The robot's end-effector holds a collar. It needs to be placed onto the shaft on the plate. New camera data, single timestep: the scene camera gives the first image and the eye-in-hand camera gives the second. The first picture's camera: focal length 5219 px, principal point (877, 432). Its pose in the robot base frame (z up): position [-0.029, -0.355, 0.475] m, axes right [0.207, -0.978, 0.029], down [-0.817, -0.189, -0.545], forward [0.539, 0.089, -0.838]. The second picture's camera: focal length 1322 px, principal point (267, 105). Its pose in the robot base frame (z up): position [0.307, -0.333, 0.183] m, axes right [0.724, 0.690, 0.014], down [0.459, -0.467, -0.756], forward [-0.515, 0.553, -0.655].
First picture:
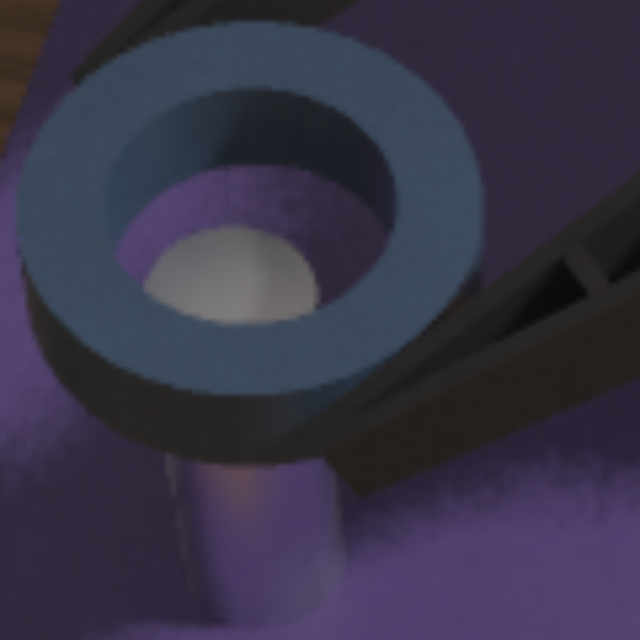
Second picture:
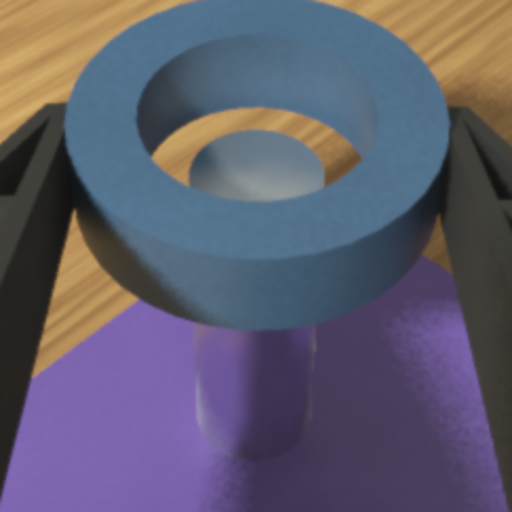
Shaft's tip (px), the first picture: (229, 297)
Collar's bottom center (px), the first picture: (255, 279)
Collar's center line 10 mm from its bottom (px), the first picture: (250, 215)
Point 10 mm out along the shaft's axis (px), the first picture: (221, 235)
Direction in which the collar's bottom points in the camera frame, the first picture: [-0.06, 0.56, 0.83]
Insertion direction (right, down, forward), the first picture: [-0.03, 0.55, 0.84]
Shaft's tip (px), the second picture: (256, 175)
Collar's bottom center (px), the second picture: (256, 186)
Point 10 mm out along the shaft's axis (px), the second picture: (257, 111)
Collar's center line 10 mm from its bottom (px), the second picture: (257, 123)
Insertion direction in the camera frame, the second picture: [-0.01, 0.76, 0.65]
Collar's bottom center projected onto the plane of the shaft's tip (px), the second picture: (256, 191)
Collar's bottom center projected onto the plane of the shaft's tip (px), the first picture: (255, 284)
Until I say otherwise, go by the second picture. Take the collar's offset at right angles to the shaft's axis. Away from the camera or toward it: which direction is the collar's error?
Toward the camera.
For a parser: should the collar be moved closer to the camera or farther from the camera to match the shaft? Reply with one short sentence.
It should be moved farther from the camera.
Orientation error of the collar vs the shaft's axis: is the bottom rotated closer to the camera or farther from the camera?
Farther
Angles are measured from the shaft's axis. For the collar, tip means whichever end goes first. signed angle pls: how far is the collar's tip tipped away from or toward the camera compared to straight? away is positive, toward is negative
+2°
